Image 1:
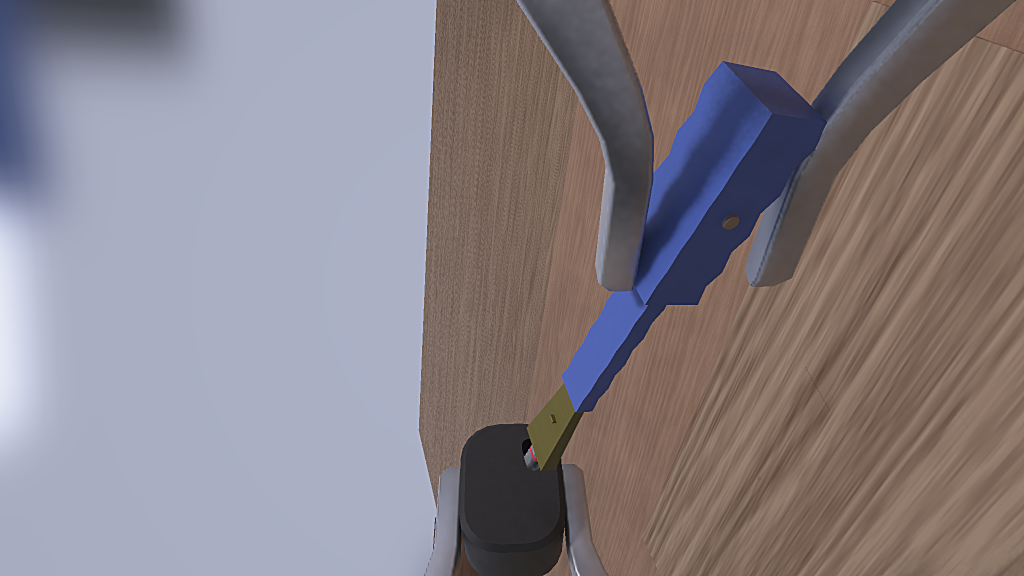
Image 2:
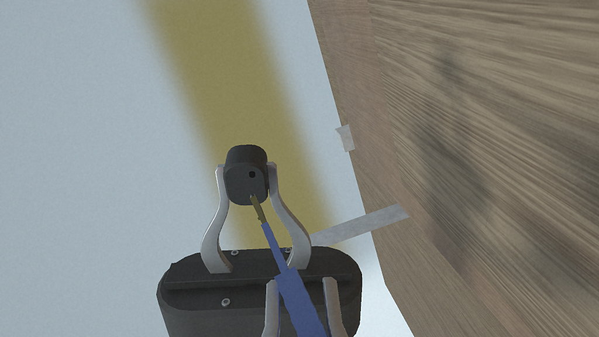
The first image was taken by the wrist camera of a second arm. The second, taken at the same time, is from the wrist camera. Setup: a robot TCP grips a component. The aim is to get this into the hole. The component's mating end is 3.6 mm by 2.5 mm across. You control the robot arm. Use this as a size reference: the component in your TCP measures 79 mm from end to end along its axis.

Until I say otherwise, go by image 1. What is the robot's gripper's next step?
Swing the component's rear end 19° left and 3° closer to the camera, pivoting on its tip. Twist it 14° clockwise, as seen from its rear end. Shift the component 7 mm farther from the camera. Then push it straight in.
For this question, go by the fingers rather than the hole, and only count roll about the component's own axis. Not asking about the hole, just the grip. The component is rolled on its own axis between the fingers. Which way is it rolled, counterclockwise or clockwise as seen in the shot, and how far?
Counterclockwise, 15°
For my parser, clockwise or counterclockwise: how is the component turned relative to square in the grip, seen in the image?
counterclockwise
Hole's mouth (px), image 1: (529, 447)
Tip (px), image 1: (531, 462)
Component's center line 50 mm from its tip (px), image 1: (651, 278)
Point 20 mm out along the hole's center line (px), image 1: (529, 392)
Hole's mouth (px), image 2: (252, 174)
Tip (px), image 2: (252, 196)
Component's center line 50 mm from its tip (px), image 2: (288, 278)
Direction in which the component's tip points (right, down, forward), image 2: [-0.35, -0.54, 0.77]
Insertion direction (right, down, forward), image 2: [-0.03, -0.61, 0.79]
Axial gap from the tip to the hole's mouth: 7 mm
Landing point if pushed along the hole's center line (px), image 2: (253, 186)
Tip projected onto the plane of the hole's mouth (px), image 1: (531, 480)
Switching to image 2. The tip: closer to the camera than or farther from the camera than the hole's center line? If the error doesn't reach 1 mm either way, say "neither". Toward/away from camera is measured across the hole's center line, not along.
Farther
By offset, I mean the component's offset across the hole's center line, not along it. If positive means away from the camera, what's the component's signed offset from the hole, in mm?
+7 mm
